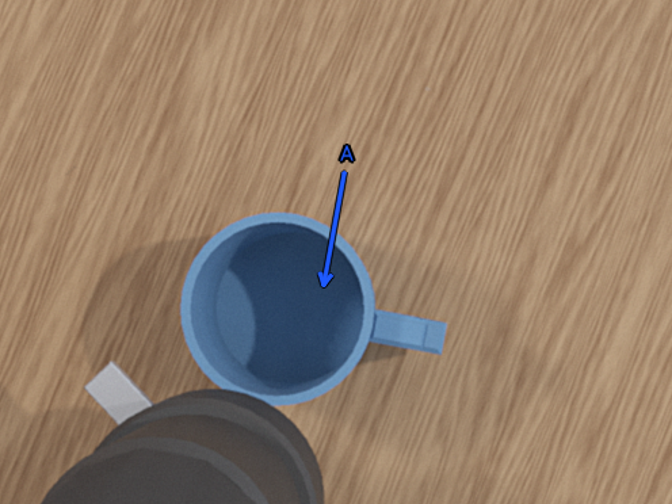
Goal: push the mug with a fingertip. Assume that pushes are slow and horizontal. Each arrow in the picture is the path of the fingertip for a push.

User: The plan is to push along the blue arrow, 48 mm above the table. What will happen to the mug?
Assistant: It slides, and turns clockwise by about 15° (seen from above).
